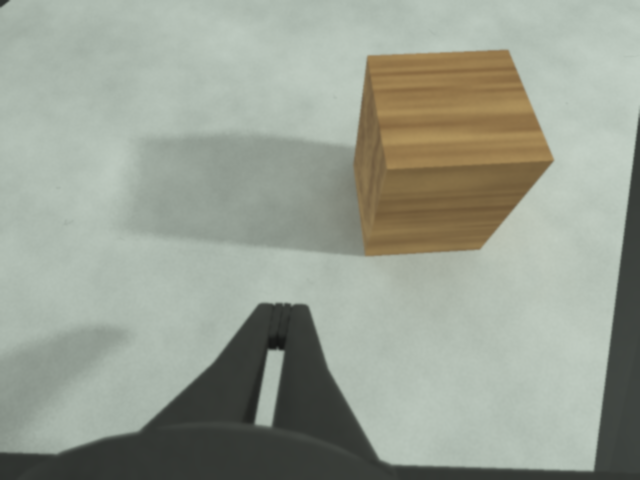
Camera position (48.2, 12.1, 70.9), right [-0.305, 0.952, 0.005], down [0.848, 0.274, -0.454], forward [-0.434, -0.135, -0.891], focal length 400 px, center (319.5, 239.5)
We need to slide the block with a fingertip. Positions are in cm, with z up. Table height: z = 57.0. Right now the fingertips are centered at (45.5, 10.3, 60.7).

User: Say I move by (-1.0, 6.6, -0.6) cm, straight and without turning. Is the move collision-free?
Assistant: Yes

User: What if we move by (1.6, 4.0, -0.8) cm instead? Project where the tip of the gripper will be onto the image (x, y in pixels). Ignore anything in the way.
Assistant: (412, 424)

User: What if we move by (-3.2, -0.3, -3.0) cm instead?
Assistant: (310, 250)
